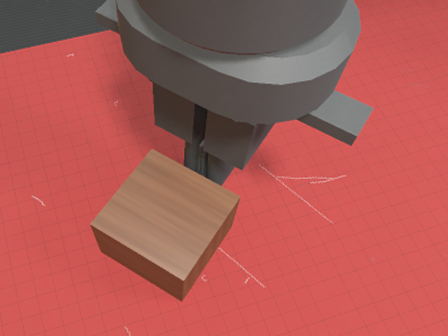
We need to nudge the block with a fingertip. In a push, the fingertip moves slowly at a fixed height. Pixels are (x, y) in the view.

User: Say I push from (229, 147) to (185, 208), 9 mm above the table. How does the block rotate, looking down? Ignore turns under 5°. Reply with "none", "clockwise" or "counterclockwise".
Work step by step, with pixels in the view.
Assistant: In the view, it goes mostly down.
The center of mass is at (166, 225). Projected to the push's height, it's at (167, 231).
The push's line passes through the center of mass.
Pushing down, through the center of mass, slides it with almost no turn.
Answer: none
